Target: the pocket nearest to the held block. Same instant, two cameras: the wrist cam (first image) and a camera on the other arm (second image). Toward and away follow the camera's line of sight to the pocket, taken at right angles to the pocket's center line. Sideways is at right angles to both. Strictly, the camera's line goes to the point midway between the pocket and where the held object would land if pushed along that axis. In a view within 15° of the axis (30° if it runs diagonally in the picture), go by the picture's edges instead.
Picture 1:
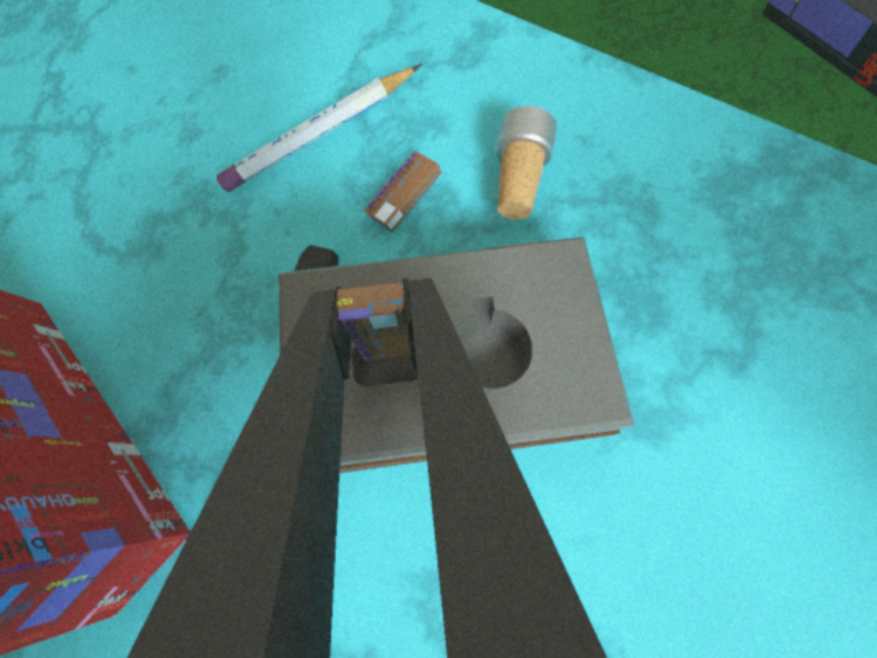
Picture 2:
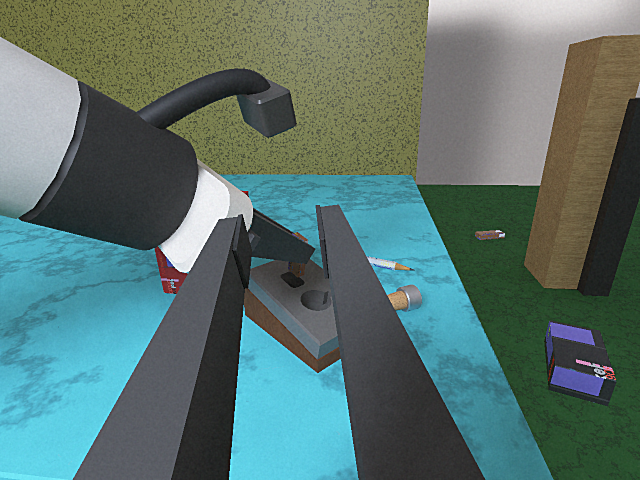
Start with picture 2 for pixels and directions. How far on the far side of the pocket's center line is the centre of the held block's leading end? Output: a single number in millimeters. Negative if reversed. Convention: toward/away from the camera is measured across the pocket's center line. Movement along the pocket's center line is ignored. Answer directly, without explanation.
0.8

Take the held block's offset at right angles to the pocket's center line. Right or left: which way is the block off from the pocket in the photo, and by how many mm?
Right, 2.5 mm

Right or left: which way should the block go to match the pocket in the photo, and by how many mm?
Left, 2.5 mm

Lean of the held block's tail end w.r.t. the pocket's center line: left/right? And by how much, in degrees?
0°

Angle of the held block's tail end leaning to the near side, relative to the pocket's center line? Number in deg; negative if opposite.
0

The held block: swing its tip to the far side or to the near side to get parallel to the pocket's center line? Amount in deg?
0°

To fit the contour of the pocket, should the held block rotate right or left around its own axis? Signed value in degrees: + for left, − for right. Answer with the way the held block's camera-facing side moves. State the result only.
0

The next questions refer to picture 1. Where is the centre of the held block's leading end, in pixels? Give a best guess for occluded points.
[387, 346]

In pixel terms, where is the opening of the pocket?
[387, 360]

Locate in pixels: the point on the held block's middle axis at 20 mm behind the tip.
[379, 325]

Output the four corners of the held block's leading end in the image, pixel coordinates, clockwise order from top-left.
[363, 338], [409, 332], [411, 353], [364, 359]

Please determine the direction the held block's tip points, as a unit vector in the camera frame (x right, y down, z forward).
[0.02, 0.33, 0.94]

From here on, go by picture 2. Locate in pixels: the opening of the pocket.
[292, 279]

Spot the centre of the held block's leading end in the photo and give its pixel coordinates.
[295, 272]

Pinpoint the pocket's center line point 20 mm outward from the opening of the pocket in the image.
[294, 262]

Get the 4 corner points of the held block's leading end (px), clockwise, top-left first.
[288, 269], [294, 266], [303, 275], [297, 277]

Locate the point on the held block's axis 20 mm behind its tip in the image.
[297, 254]

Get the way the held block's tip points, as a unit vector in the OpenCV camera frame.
[-0.12, 0.84, 0.52]

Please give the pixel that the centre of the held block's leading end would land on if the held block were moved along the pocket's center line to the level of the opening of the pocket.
[295, 279]

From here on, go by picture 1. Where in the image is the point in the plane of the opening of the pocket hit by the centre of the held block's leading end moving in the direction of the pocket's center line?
[389, 353]

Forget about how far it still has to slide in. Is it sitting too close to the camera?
No

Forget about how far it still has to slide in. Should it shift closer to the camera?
Yes
